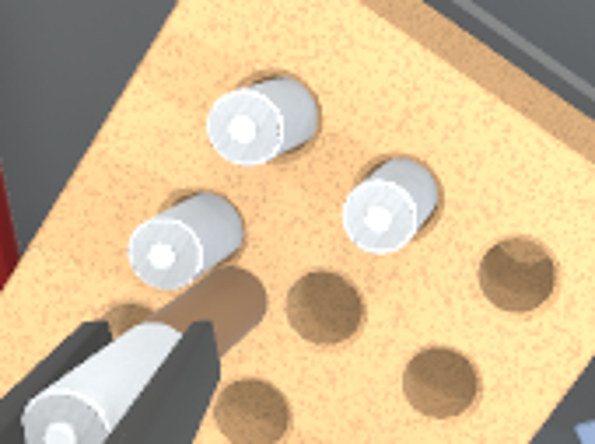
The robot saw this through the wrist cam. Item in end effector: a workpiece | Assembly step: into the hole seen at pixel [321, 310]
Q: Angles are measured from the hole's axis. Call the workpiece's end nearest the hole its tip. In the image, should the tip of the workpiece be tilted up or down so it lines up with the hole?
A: down
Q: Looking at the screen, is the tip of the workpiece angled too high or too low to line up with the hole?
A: Too high
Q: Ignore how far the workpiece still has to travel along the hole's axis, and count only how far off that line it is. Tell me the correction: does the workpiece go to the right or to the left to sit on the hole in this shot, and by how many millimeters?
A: To the right, 12 millimeters
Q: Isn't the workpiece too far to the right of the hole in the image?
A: No
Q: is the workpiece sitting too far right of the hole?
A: no
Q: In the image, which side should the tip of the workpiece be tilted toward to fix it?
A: Left
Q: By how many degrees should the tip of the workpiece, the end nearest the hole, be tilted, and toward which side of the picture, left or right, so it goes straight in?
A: 5° to the left
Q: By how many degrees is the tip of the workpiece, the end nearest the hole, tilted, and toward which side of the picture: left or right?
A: 5° to the right
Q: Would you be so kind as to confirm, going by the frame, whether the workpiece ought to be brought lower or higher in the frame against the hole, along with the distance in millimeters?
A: Lower, 3 mm
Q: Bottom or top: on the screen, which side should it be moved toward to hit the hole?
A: bottom
